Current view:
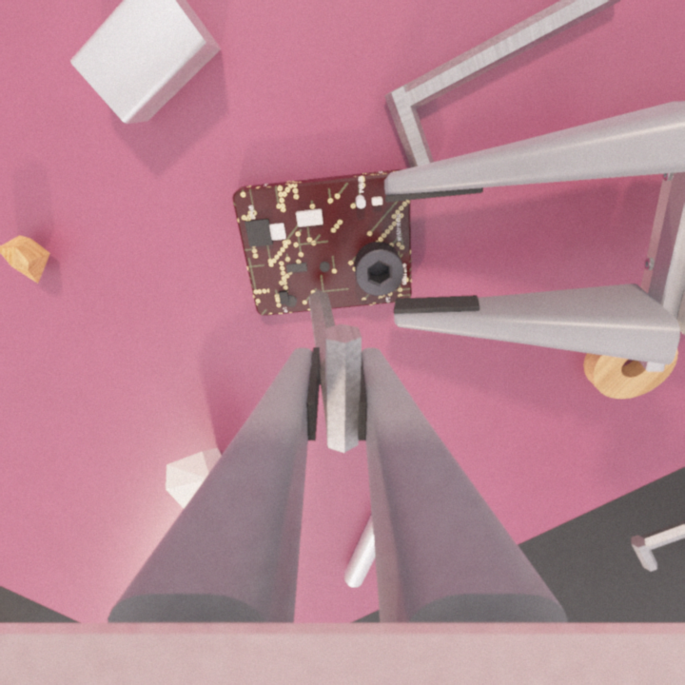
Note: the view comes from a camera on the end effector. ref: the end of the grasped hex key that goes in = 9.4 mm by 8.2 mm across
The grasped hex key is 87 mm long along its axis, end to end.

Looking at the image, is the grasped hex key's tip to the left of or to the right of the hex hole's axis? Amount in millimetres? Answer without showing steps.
27.2 mm left
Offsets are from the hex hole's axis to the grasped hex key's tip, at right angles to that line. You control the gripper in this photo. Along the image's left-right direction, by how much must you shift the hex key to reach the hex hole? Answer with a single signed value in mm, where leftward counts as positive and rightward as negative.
-27.2 mm
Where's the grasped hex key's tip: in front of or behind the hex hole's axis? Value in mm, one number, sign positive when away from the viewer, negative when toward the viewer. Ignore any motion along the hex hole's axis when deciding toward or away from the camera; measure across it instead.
8.0
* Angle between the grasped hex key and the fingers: 9°
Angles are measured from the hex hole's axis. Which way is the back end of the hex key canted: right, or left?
It's canted right.
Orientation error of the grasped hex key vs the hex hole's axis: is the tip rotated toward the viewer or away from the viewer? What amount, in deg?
1° toward
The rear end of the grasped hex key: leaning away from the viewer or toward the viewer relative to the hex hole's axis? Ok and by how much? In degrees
1° away
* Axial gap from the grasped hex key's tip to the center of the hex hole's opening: 0.5 mm
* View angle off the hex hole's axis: 22°
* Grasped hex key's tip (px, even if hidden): (318, 299)
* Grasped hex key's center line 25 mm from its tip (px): (323, 326)
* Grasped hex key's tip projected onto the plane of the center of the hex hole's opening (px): (318, 298)
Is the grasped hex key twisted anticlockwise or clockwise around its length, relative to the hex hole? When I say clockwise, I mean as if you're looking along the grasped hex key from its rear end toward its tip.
Clockwise
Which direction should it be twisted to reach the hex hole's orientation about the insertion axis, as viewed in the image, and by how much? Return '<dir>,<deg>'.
counterclockwise,6
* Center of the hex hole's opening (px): (379, 273)
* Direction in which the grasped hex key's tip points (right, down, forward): [-0.11, -0.50, 0.86]
